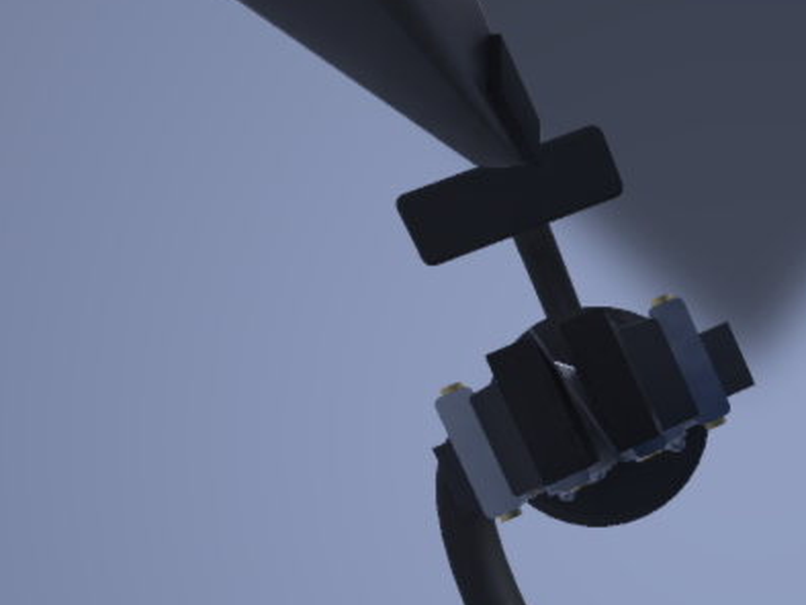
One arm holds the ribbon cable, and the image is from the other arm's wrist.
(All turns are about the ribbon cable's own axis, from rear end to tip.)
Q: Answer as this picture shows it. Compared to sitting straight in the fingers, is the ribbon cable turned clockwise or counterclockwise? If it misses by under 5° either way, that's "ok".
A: counterclockwise
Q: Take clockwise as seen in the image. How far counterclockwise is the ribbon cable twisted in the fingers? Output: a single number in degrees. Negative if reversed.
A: +10
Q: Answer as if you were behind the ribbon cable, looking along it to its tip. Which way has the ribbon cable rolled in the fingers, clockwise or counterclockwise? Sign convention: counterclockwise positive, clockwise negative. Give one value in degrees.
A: -10
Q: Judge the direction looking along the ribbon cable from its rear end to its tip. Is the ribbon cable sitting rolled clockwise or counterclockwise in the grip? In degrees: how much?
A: clockwise, 10°
